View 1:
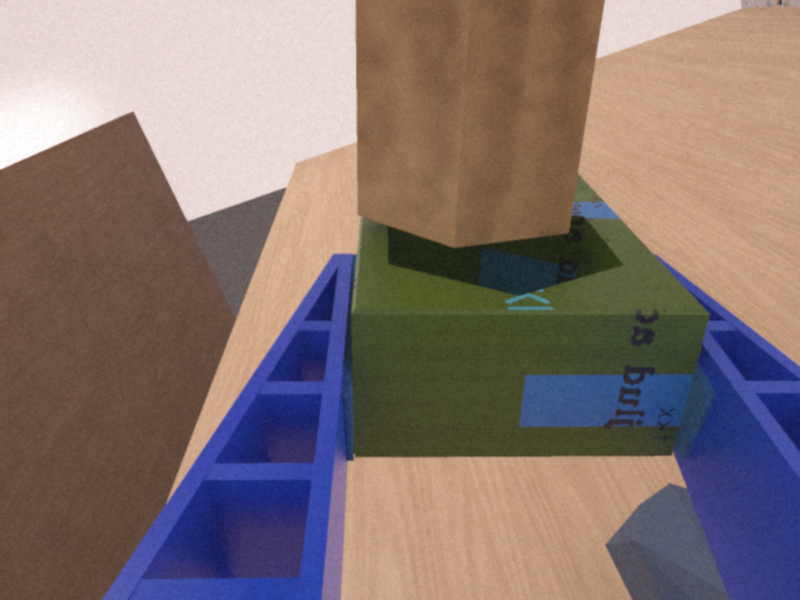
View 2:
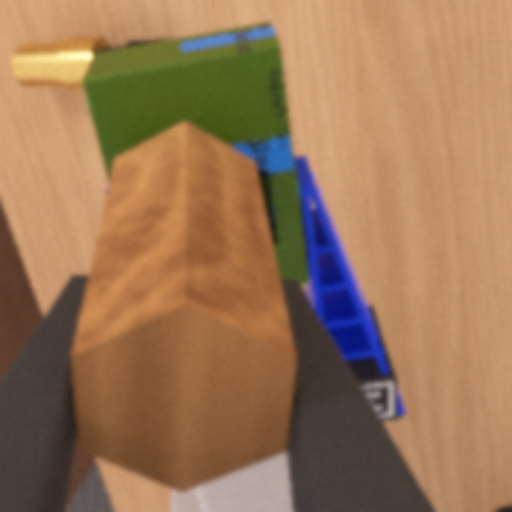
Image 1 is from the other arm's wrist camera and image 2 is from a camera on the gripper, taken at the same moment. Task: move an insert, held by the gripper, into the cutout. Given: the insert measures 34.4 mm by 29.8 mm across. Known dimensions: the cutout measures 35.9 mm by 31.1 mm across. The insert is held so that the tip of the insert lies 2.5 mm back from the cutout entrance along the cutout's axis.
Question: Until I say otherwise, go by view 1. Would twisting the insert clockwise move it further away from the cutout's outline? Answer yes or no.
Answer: Yes

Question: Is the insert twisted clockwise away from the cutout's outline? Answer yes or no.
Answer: Yes
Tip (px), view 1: x=465, y=203
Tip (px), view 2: x=184, y=195
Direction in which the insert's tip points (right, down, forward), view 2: [0.00, -0.49, 0.87]
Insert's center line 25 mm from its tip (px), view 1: x=478, y=26
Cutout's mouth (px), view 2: x=206, y=218

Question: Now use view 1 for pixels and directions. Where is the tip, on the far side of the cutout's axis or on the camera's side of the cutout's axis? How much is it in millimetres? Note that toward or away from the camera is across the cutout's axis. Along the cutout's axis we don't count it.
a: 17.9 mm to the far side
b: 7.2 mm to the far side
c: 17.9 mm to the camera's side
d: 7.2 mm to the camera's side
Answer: b

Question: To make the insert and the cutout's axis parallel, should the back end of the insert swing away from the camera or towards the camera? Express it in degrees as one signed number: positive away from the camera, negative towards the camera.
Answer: 1
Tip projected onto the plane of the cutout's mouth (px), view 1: x=464, y=219
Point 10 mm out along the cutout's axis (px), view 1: x=502, y=170
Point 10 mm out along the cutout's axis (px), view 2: x=206, y=240

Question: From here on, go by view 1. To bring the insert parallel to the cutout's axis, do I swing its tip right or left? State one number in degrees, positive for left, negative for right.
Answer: -1

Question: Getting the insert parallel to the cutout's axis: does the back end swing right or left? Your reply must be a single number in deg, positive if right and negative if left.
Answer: -1
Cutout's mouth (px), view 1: x=496, y=238
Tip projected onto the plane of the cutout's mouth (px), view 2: x=184, y=190
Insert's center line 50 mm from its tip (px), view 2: x=183, y=337

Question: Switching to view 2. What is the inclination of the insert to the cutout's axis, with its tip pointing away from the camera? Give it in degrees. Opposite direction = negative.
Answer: -1

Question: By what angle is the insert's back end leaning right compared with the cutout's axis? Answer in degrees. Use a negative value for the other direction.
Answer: 1
